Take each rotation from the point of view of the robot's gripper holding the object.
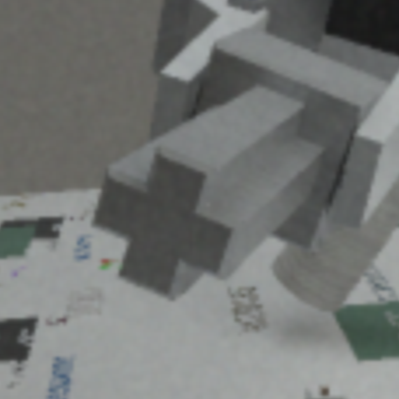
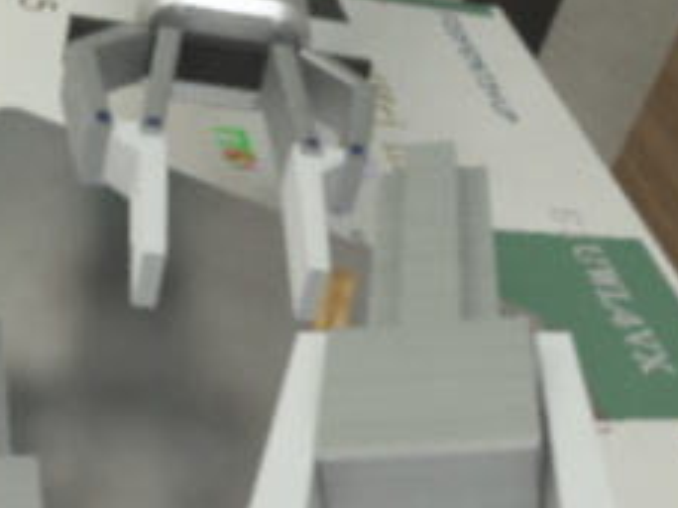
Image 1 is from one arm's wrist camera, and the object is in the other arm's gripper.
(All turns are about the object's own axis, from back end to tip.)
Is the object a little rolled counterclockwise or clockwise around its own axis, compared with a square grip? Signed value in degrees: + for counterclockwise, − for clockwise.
5
